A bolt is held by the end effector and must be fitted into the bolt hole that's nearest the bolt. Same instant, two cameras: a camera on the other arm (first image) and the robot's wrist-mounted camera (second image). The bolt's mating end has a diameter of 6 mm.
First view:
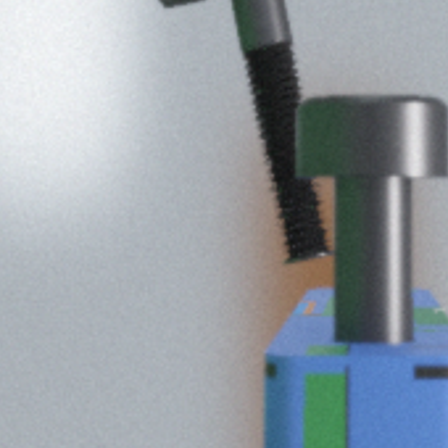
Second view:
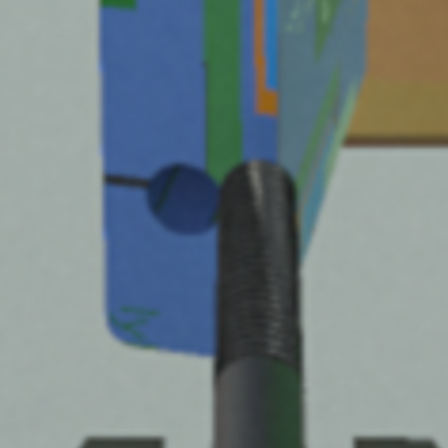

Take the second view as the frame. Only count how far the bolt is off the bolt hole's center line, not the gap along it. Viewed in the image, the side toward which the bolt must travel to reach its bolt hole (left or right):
Left
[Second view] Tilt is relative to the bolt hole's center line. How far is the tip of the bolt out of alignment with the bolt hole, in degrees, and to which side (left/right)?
12 degrees, left
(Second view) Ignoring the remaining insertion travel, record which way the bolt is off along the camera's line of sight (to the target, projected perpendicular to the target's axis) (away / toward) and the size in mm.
Toward, 5.9 mm
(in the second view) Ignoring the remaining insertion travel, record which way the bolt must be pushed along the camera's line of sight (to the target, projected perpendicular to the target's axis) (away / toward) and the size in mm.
Away, 5.9 mm
